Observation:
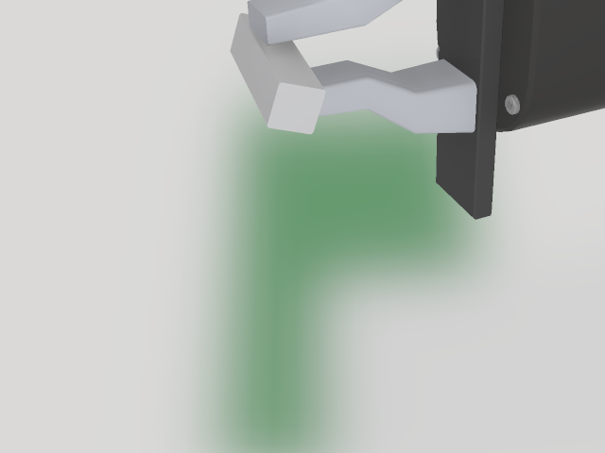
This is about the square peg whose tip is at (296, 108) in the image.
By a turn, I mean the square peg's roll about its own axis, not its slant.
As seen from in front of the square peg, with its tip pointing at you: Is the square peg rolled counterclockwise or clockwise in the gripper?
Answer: clockwise

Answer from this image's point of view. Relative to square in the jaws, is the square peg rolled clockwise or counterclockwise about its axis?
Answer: clockwise
